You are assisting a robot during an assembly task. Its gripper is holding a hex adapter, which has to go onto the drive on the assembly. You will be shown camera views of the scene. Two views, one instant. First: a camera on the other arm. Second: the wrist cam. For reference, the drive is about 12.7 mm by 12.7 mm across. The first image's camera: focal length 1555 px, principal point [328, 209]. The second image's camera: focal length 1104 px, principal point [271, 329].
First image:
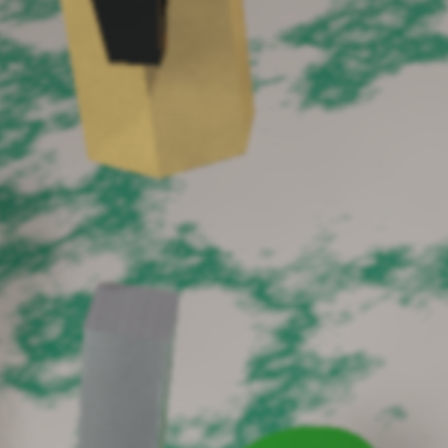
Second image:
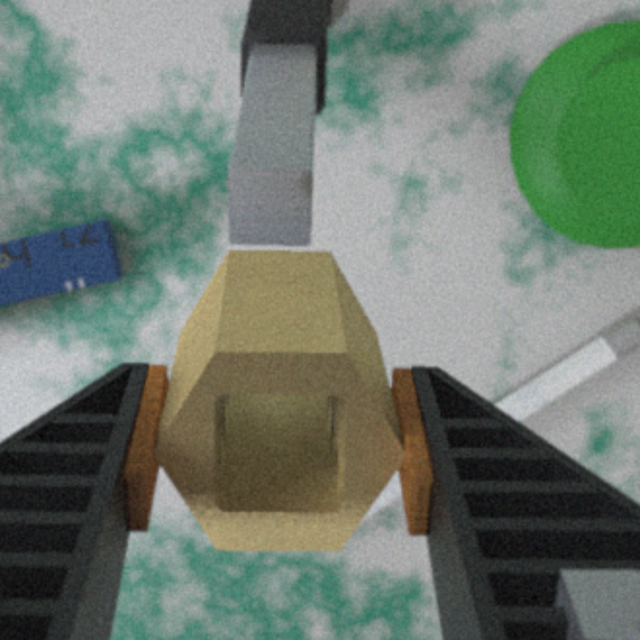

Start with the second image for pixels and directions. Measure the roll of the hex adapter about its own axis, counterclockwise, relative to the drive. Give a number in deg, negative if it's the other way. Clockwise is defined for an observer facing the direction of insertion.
0

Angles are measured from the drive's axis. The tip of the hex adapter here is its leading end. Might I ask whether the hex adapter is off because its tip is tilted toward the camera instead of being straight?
No

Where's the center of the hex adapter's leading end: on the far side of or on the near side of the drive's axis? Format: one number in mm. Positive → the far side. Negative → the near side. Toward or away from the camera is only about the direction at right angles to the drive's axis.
3

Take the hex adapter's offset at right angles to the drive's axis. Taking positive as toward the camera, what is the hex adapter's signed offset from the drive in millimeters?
-3 mm

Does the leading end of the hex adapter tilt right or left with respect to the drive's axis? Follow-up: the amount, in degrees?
1° left
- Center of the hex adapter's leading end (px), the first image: [173, 137]
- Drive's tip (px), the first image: [132, 310]
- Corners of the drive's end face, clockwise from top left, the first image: [98, 280], [180, 292], [168, 341], [82, 329]
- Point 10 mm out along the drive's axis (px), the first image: [137, 255]
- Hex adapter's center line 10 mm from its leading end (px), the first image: [164, 72]
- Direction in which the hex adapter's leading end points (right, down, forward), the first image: [0.07, 0.87, 0.48]
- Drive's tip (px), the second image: [270, 208]
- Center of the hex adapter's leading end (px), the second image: [278, 331]
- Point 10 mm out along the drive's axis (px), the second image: [267, 239]
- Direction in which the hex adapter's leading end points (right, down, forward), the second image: [0.00, -0.35, 0.94]
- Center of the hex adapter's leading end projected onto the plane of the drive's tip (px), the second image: [286, 229]
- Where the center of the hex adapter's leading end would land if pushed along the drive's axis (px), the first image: [158, 304]

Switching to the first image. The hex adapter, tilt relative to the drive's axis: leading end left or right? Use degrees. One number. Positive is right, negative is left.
12

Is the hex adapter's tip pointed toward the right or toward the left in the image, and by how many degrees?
Toward the right, 12°
